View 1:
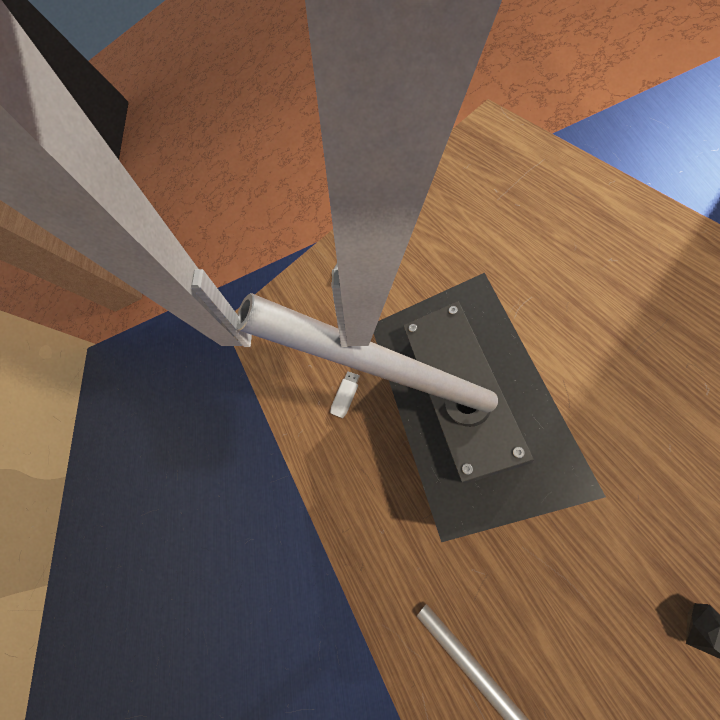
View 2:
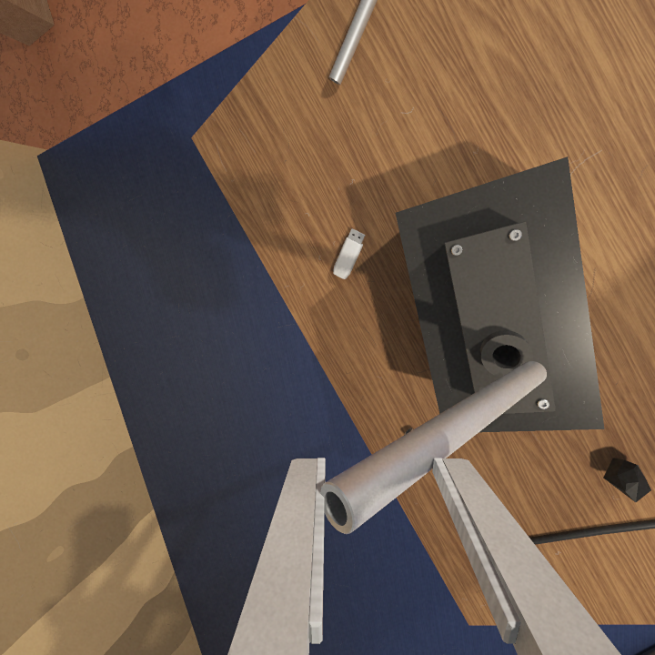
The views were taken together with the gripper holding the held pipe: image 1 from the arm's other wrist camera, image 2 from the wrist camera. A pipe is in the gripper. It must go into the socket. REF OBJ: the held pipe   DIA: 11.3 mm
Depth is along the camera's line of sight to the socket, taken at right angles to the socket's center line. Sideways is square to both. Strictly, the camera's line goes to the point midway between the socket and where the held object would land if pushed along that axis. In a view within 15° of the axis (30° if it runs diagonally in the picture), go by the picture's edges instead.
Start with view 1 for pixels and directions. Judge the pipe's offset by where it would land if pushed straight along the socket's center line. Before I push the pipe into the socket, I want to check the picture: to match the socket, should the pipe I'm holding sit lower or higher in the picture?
higher
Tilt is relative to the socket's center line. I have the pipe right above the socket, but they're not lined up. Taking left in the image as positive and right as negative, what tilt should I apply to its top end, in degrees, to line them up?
-26°
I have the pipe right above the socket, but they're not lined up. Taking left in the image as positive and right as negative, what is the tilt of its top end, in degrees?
26°
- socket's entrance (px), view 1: (467, 402)
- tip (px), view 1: (487, 401)
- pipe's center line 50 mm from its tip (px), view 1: (424, 378)
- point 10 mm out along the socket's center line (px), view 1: (465, 397)
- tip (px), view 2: (533, 372)
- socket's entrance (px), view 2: (506, 356)
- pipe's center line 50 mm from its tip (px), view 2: (489, 402)
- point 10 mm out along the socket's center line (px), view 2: (508, 363)
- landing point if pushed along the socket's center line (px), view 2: (529, 365)
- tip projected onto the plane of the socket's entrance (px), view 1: (488, 405)
